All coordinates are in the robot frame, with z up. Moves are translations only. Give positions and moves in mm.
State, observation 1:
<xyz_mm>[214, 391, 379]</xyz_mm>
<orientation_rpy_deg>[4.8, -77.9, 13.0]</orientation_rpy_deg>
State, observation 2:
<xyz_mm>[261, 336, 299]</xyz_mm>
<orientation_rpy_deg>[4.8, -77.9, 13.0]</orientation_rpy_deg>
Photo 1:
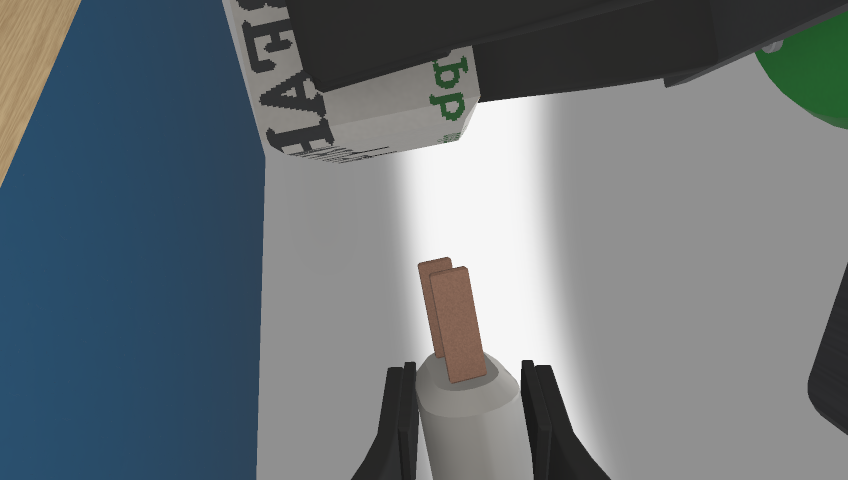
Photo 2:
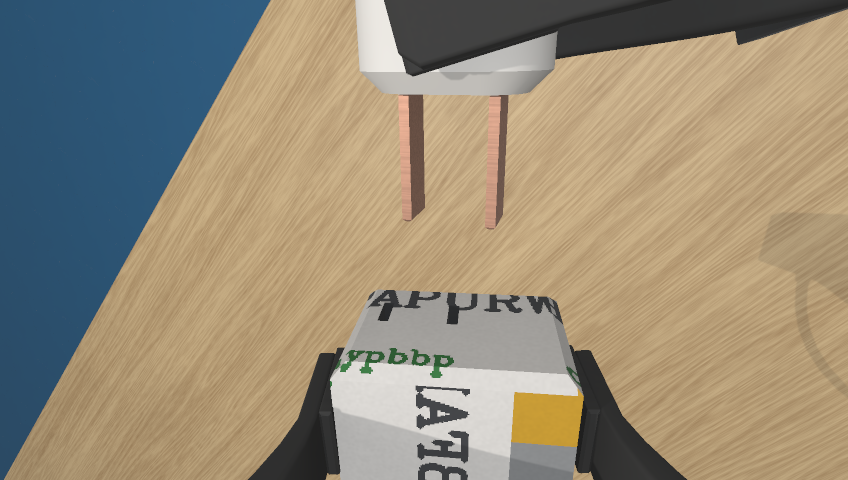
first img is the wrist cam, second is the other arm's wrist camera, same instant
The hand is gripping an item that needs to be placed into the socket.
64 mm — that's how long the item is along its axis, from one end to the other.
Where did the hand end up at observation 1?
[214, 391, 379]
